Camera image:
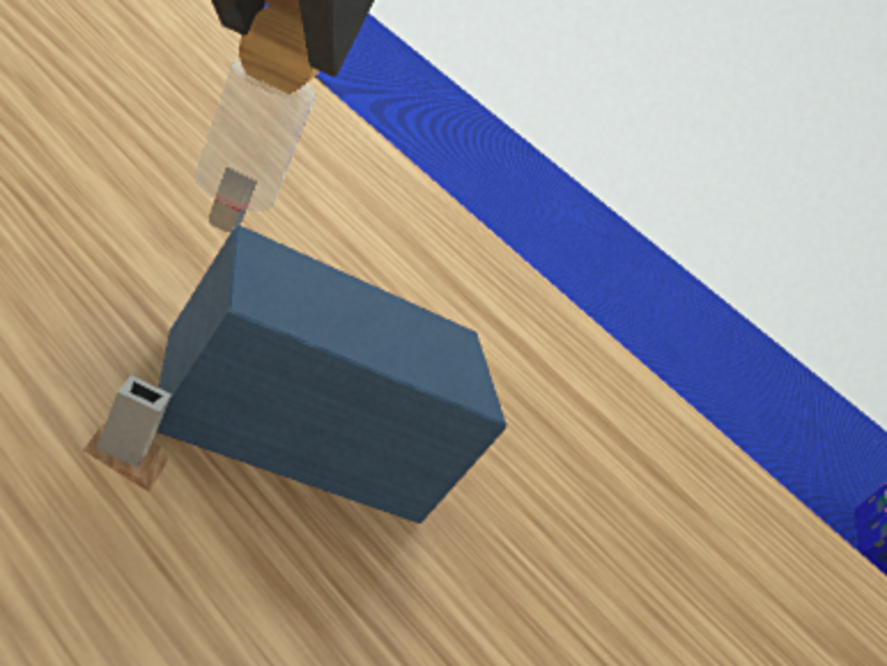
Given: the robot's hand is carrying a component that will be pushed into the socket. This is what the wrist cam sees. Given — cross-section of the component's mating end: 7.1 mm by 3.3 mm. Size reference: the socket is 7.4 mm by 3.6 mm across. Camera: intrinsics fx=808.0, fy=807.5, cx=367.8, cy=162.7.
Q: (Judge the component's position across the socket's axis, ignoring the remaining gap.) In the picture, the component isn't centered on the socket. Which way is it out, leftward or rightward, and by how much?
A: Rightward, 1.9 mm
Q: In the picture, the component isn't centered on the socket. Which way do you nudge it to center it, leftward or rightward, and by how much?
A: Leftward, 1.9 mm
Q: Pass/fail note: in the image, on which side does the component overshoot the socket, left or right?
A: Right
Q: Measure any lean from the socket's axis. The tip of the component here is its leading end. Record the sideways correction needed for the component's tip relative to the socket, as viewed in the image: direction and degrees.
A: Left, 2°
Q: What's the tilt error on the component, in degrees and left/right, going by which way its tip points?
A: 2° right
